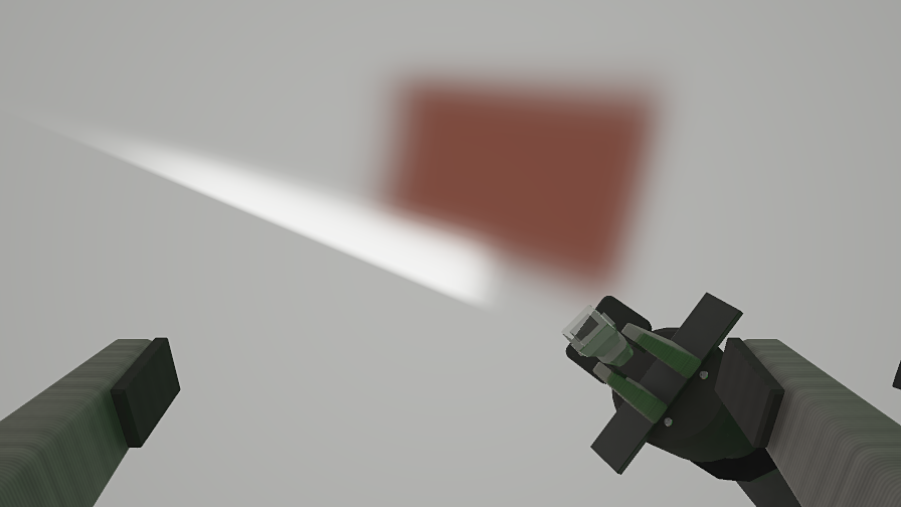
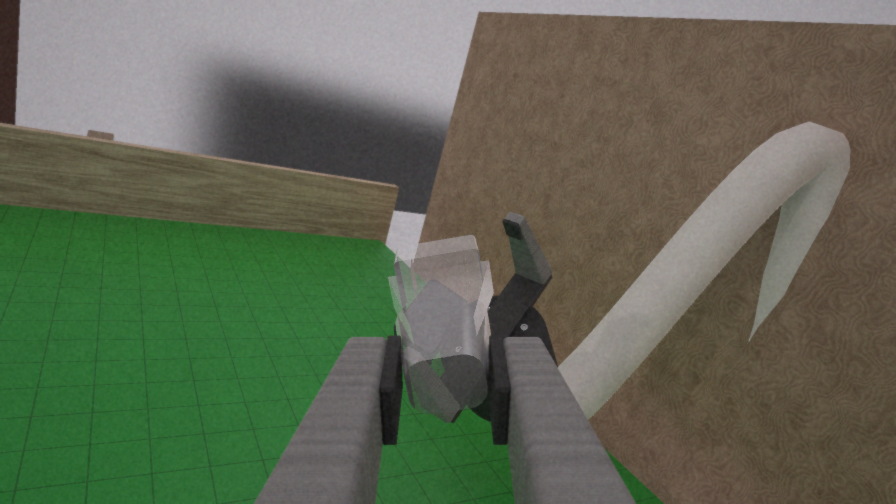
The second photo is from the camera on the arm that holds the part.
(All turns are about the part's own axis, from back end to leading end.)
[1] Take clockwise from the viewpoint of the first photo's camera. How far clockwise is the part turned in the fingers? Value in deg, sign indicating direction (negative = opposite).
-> 9.4
